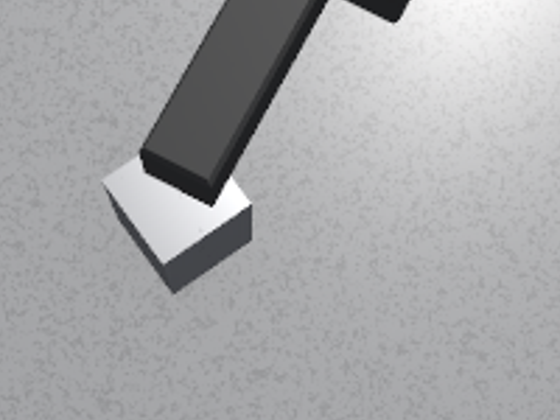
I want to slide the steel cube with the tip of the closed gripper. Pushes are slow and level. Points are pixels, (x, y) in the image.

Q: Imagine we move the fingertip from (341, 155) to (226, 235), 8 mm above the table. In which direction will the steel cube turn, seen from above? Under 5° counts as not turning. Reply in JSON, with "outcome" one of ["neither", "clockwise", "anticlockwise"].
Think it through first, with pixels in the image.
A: In the image, it goes mostly left.
The center of mass is at (180, 212). Projected to the push's height, it's at (182, 217).
The push's line passes below the center of mass.
Pushing left, below the center of mass, turns it clockwise.
Answer: {"outcome": "clockwise"}
